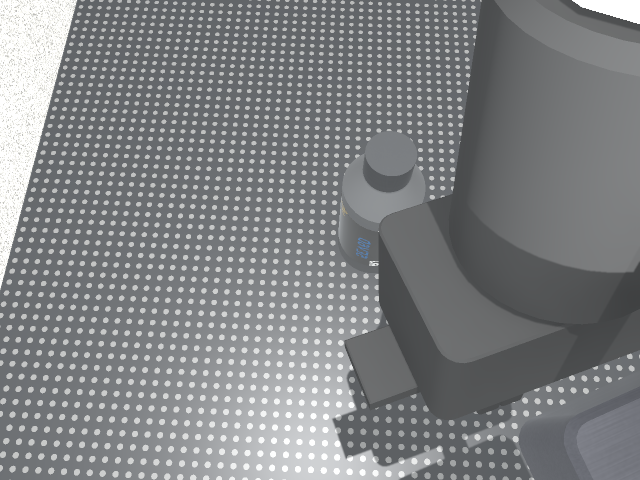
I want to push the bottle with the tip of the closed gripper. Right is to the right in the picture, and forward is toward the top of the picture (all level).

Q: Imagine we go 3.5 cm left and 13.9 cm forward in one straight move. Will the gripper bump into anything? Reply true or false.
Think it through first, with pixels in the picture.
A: Path of the gripper's tip: [492, 392] to [390, 105]
Height above the table: 15.5 cm to 15.5 cm
Nothing is in the way.
Answer: false
